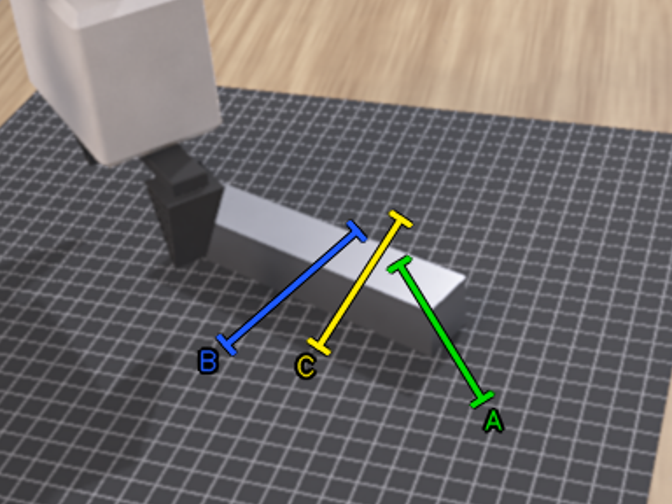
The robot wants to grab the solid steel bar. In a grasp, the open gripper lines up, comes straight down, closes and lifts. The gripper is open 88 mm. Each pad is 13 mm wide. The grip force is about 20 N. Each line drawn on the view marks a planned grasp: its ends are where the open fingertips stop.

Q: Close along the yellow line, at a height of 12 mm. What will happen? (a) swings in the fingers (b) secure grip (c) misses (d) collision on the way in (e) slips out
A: a
